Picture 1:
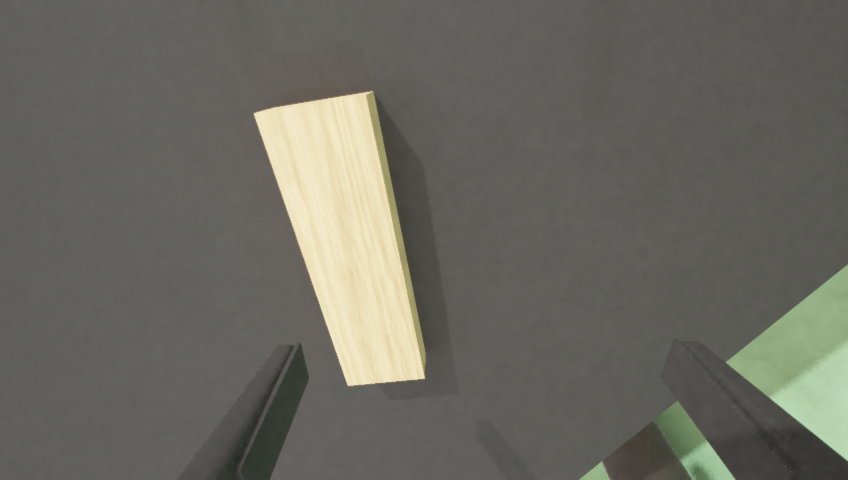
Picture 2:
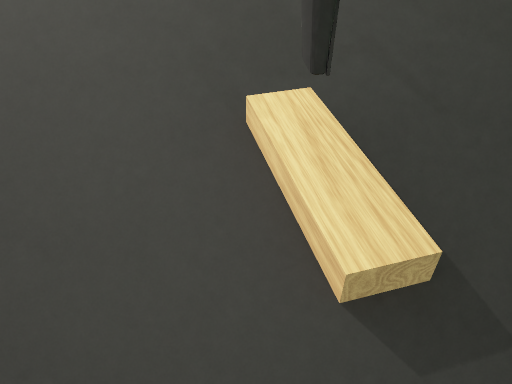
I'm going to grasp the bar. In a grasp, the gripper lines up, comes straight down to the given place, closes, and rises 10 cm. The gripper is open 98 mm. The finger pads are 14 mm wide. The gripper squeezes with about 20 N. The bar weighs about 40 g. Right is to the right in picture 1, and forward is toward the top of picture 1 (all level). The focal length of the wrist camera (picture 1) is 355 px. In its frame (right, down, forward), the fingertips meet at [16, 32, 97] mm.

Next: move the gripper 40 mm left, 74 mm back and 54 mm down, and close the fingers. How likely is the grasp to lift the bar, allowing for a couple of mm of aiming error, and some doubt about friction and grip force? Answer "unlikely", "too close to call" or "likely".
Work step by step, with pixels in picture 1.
Open fingertips: [282, 388] and [475, 387]
Their height above the table: 5 mm
Way in: clear.
Between the pads: nothing. They close 7 mm to the side of it.
Answer: unlikely

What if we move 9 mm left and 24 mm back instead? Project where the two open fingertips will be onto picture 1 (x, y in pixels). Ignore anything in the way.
[288, 417] and [611, 416]

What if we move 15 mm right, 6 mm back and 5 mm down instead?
[362, 361] and [701, 359]
